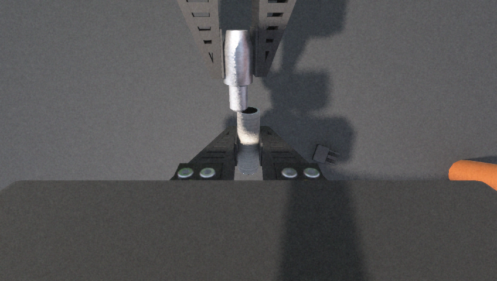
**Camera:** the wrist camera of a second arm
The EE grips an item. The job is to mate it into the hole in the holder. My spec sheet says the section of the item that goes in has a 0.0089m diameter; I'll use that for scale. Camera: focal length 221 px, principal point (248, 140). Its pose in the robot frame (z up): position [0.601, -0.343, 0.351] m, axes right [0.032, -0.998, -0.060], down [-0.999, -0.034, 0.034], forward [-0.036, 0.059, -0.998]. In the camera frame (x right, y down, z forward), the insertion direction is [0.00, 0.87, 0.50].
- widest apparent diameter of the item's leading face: 12 px
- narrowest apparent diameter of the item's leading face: 5 px
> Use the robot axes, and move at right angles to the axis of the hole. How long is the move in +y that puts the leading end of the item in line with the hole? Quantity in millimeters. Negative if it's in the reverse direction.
-4.8
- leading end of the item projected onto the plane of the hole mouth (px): (238, 110)
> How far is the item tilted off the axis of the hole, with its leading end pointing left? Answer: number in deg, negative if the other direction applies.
0
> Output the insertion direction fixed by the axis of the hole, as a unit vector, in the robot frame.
[-0.88, 0.00, -0.47]
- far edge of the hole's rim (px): (248, 106)
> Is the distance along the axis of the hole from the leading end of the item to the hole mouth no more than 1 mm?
yes
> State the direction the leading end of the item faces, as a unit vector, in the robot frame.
[-0.88, 0.00, -0.47]
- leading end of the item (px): (238, 109)
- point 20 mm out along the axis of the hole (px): (248, 69)
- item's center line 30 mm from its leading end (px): (237, 44)
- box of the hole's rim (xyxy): [239, 107, 257, 113]
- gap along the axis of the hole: 0.7 mm
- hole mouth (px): (248, 110)
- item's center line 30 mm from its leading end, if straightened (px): (237, 44)
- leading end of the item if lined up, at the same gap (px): (248, 109)
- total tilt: 0°
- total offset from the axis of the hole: 4.9 mm
